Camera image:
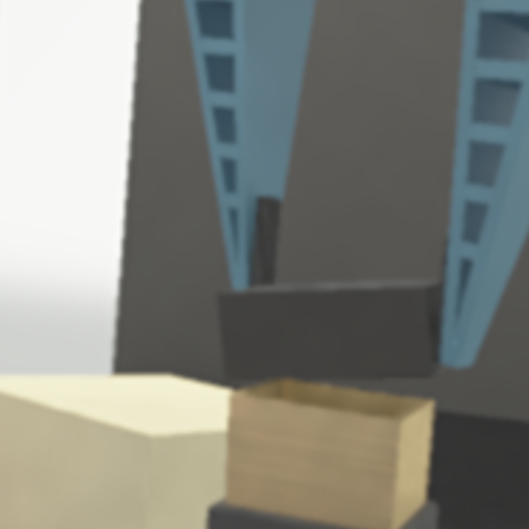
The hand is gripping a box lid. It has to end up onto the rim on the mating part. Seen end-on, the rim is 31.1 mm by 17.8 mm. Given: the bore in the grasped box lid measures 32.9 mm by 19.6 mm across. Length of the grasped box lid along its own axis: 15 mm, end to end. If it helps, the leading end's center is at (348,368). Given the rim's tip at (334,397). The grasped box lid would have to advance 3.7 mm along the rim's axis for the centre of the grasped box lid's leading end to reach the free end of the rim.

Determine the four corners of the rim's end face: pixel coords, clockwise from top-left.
(228,393), (277,377), (433,401), (401,421)
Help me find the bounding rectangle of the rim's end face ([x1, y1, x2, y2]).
[228, 377, 433, 421]
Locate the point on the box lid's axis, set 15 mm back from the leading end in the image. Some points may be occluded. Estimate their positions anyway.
(342,287)
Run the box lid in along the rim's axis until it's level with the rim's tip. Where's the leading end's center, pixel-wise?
(347,388)
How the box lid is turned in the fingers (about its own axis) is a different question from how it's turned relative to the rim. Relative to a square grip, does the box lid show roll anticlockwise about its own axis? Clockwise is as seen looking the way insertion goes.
Yes
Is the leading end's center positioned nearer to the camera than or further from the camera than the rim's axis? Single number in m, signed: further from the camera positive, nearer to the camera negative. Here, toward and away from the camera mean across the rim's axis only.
0.0083
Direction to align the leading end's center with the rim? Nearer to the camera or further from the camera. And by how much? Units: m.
Nearer, 0.0083 m
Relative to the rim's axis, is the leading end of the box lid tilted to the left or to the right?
Right
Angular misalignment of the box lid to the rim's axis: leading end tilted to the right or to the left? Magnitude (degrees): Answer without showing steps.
Right, 8 degrees
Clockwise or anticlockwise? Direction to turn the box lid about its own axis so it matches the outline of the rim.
Clockwise
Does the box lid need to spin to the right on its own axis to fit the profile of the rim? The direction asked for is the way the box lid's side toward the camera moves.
No
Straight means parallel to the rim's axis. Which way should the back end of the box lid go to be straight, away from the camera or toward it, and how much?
Toward the camera, 3 degrees.
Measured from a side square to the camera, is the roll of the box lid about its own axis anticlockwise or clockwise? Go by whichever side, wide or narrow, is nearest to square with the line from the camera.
Clockwise
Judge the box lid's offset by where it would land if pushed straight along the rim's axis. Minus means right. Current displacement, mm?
-2.2 mm
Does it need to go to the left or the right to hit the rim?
left
